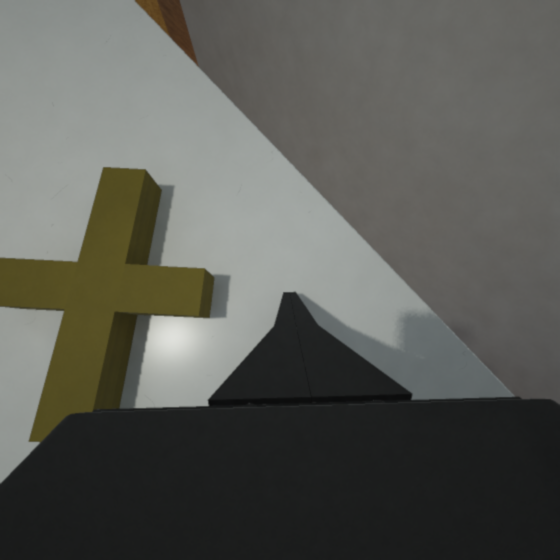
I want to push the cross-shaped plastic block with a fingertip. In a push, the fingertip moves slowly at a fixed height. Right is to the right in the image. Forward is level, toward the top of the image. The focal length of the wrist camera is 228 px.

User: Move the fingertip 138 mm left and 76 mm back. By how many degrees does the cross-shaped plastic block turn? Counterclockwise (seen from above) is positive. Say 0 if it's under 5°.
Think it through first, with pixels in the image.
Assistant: The push goes from (289, 302) to (63, 426).
In the image, it goes mostly left.
The center of mass is at (109, 289). Projected to the push's height, it's at (116, 291).
The push's line passes below the center of mass.
Pushing left, below the center of mass, turns it clockwise.
Answer: -18
